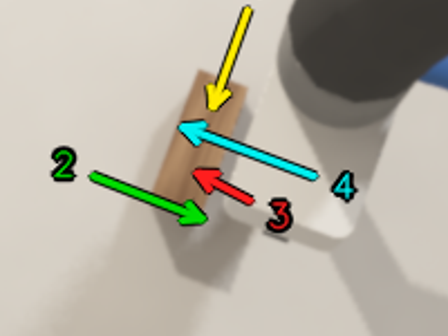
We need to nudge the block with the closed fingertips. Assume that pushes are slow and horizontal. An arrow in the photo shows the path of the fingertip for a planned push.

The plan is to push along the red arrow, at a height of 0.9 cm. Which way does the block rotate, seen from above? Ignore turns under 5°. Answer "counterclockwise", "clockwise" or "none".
clockwise

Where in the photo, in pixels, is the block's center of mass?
(198, 146)

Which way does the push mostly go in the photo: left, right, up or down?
left

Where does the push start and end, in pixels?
From (250, 200) to (197, 173)
